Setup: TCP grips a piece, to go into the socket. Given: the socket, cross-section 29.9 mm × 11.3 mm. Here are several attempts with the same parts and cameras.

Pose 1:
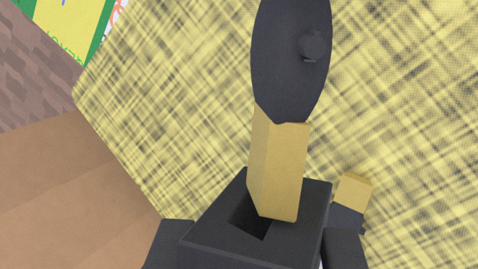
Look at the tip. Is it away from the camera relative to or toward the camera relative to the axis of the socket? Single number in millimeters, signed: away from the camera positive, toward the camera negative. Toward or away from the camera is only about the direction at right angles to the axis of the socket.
0

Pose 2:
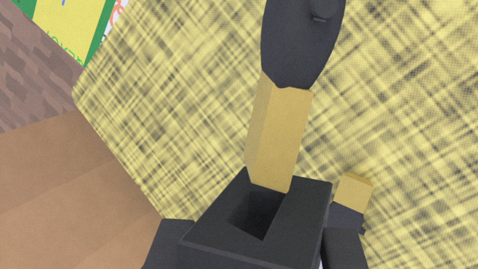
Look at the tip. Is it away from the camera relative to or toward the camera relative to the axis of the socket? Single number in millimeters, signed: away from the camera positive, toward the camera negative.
0

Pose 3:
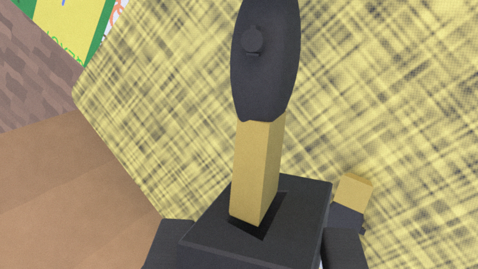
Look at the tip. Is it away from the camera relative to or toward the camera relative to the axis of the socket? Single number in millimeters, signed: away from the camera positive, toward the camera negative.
-2

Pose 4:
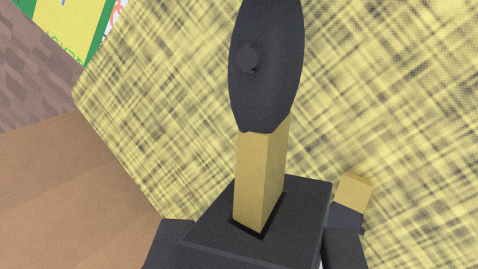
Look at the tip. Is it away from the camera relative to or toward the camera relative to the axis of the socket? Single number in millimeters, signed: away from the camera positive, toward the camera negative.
0

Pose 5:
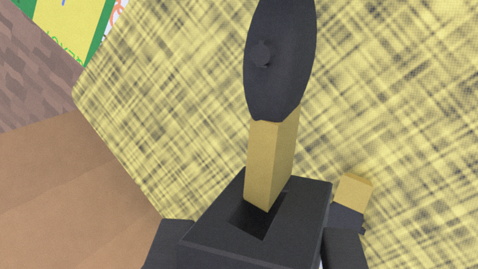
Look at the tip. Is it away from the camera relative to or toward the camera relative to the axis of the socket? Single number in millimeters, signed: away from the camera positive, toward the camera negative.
11

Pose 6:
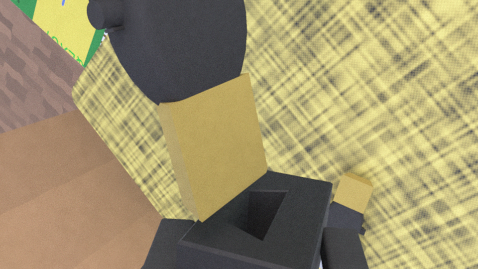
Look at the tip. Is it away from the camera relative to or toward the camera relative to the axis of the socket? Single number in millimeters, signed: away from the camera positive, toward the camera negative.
-15

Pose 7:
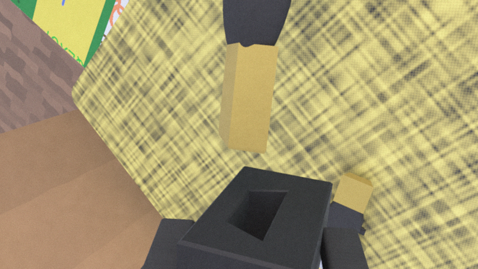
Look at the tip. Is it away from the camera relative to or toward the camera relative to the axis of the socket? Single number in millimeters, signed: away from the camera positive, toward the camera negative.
2
